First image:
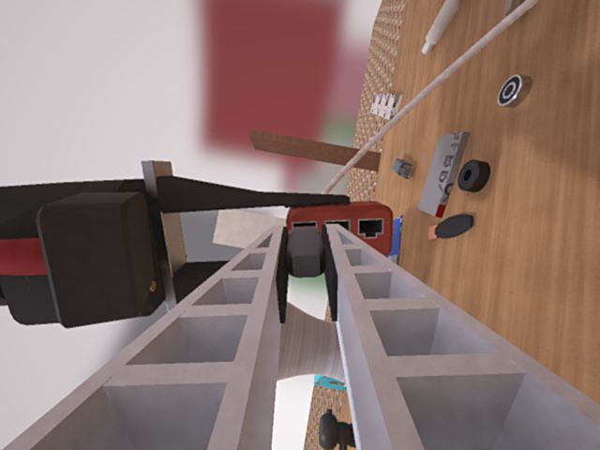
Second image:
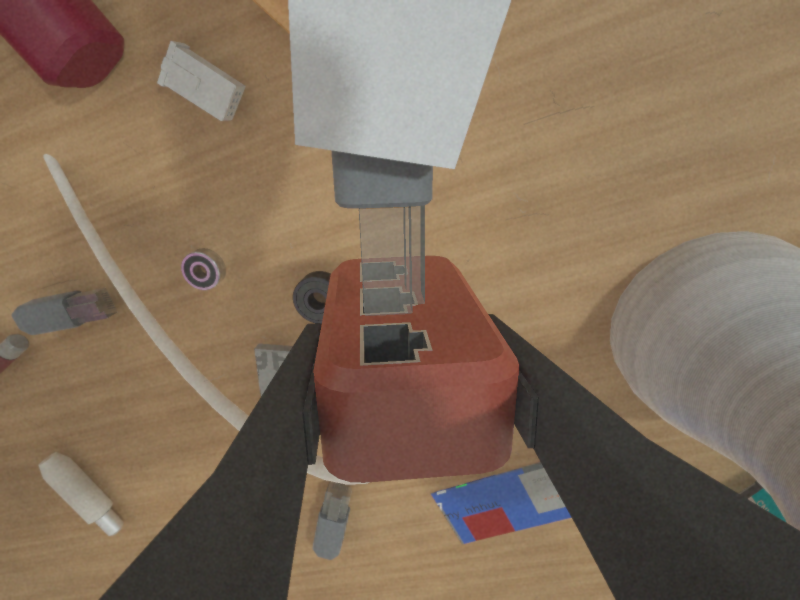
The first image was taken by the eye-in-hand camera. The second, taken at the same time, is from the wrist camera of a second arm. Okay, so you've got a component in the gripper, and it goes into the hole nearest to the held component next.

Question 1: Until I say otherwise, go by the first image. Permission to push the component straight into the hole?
Yes. It's lined up and straight, so slide it straight in.
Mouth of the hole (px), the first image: (304, 229)
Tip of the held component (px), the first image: (304, 232)
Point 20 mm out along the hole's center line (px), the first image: (305, 239)
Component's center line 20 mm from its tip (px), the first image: (305, 244)
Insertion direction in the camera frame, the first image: [0.01, -0.22, 0.97]
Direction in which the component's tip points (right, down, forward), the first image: [0.01, -0.22, 0.97]
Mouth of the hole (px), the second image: (387, 342)
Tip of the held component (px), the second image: (386, 300)
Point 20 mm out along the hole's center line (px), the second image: (383, 213)
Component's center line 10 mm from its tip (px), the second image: (383, 234)
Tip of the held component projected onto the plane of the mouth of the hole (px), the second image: (387, 342)
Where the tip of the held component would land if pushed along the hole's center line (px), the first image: (304, 229)
